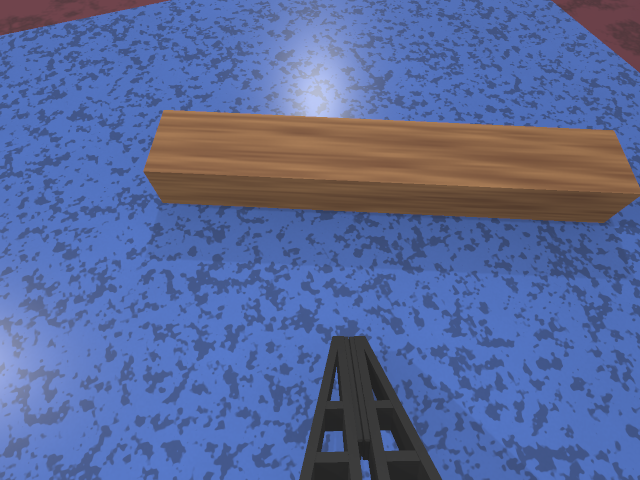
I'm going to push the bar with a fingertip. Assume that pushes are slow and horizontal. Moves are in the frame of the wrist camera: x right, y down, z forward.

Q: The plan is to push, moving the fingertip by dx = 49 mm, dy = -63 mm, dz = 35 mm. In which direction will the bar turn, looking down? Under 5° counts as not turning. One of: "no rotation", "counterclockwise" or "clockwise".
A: counterclockwise
